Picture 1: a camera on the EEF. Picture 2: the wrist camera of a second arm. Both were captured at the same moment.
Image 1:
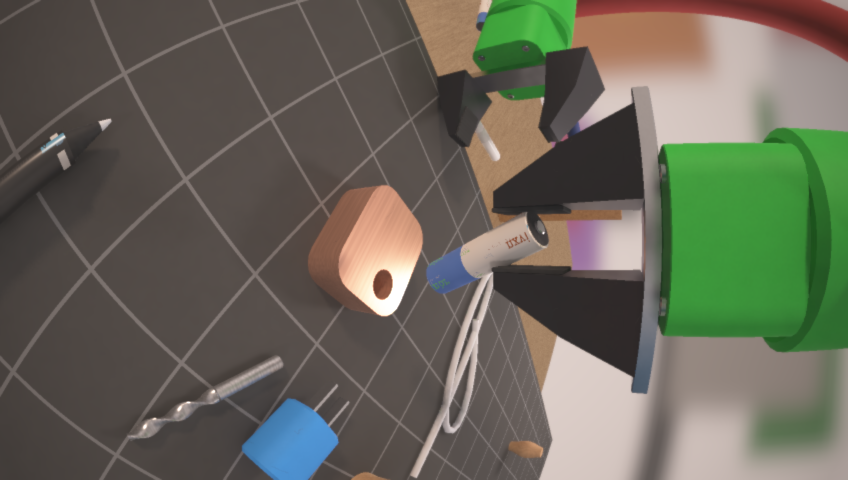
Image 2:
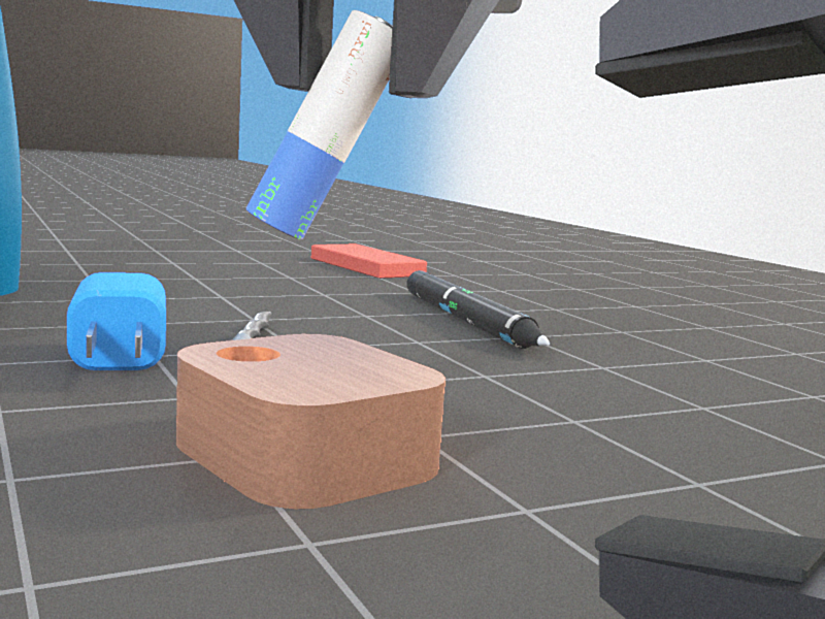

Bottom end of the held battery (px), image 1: [438, 277]
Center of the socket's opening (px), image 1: [383, 284]
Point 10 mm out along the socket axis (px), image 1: [399, 286]
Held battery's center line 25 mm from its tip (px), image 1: [483, 255]
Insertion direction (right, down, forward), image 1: [-0.83, 0.00, 0.56]
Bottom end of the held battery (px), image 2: [273, 225]
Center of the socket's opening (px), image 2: [248, 353]
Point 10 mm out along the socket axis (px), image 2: [249, 311]
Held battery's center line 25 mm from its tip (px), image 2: [326, 127]
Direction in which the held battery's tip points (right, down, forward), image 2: [-0.49, 0.87, 0.09]
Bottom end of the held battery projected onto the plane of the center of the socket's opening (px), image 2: [269, 356]
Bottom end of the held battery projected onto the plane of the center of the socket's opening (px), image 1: [383, 273]

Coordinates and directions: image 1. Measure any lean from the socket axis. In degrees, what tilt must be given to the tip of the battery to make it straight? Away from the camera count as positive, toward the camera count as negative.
-15°

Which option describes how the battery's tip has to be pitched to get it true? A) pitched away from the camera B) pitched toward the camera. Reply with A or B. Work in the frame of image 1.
B
